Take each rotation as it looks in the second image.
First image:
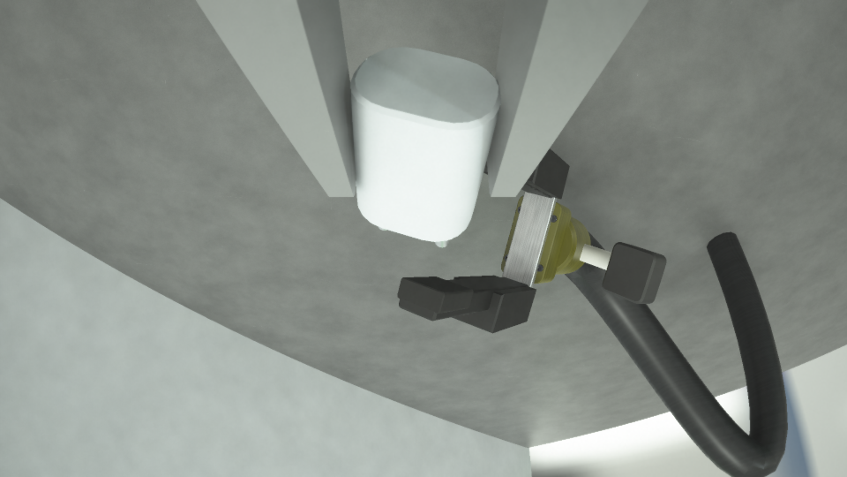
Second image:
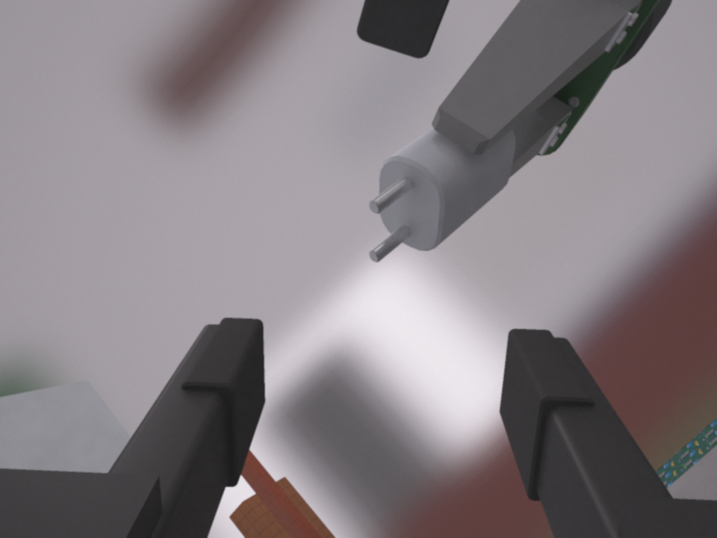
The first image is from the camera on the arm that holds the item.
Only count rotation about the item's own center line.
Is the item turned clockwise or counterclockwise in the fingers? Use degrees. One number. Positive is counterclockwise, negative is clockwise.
17
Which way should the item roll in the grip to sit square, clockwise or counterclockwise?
Clockwise
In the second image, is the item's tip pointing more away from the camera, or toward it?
Toward
